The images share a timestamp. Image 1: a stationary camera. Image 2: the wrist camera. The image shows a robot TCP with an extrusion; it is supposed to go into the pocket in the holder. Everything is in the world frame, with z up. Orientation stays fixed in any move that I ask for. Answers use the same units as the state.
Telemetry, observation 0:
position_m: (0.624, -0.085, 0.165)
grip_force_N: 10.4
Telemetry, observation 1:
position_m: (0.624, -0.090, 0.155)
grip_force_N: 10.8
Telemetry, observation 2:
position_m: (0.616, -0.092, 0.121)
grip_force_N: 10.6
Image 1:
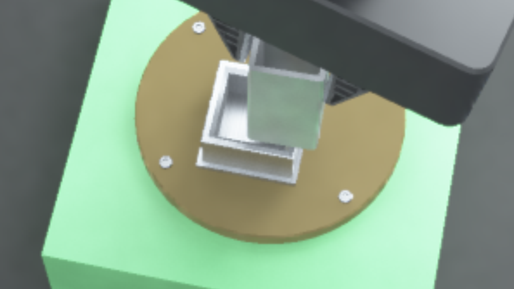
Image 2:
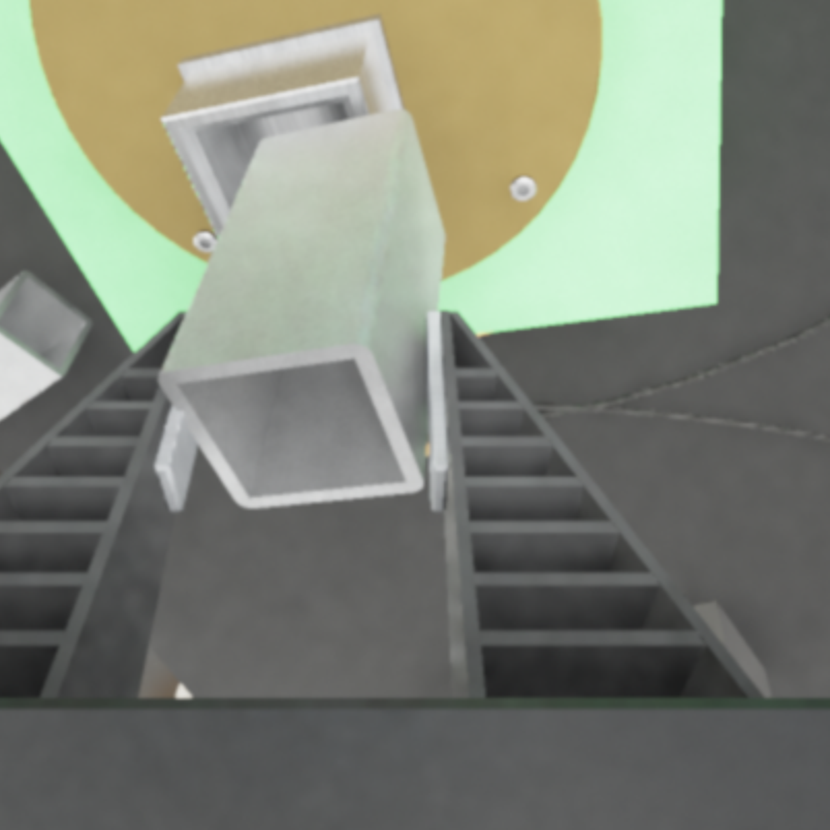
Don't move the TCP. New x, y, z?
(0.616, -0.092, 0.121)
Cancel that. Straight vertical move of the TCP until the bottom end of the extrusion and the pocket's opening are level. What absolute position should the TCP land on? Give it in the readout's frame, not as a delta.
(0.616, -0.092, 0.118)
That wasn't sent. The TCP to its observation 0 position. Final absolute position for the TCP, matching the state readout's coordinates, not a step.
(0.624, -0.085, 0.165)
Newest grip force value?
10.6 N
